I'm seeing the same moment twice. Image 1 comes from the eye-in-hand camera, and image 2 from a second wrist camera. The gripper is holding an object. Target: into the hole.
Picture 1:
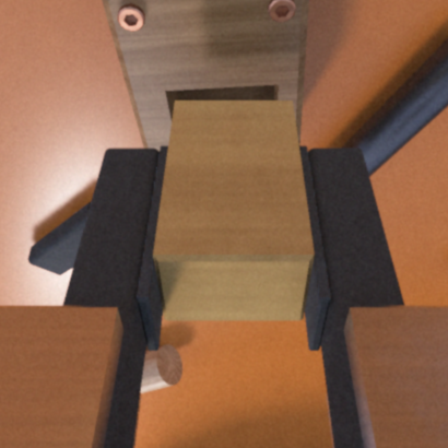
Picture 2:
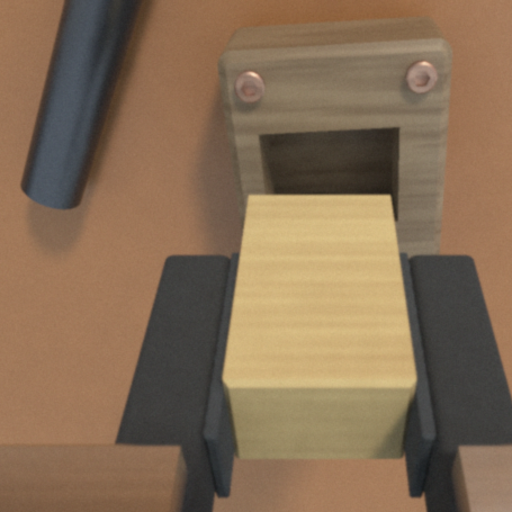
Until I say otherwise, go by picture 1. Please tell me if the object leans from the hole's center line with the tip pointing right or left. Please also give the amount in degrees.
Right, 1°
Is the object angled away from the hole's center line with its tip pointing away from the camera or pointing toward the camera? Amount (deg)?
Away, 8°
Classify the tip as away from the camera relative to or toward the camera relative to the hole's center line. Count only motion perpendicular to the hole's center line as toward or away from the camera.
Toward
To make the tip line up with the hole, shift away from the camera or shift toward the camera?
Away
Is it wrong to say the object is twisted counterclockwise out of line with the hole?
Yes
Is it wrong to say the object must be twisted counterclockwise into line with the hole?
No
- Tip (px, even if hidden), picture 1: [233, 133]
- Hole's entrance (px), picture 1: [224, 118]
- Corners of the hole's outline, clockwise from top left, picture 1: [165, 90], [278, 84], [277, 143], [177, 148]
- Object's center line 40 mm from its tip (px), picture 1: [233, 280]
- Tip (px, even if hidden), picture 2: [319, 234]
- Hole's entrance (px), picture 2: [331, 179]
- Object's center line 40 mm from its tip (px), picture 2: [319, 411]
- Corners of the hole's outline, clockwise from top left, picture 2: [258, 134], [399, 127], [398, 221], [269, 227]
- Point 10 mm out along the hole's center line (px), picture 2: [331, 203]
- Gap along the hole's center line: 10.7 mm
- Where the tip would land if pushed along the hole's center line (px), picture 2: [320, 208]
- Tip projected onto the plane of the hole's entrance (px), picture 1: [233, 99]
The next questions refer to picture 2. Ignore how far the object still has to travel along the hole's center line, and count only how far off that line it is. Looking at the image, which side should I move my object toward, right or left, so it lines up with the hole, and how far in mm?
Right, 2.0 mm
